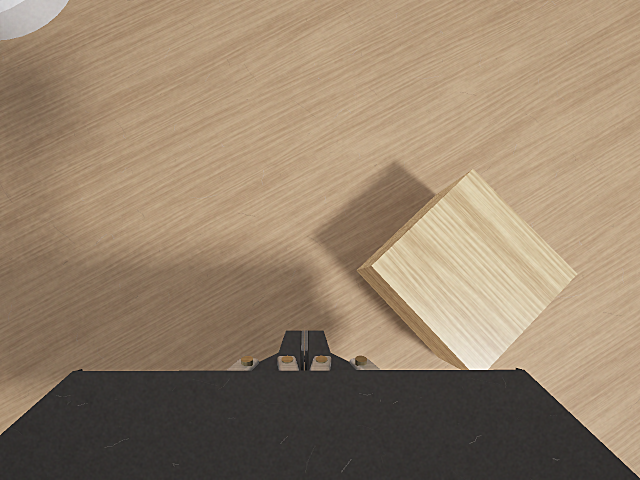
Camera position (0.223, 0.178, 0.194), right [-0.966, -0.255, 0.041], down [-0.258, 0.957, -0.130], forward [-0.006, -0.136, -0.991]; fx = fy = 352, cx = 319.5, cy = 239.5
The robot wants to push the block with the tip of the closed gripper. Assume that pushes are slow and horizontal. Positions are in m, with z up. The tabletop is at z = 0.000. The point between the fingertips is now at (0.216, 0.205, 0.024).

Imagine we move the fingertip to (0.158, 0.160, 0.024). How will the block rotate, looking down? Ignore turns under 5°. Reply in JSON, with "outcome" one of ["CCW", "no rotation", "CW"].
{"outcome": "no rotation"}

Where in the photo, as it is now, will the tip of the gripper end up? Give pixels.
(443, 284)
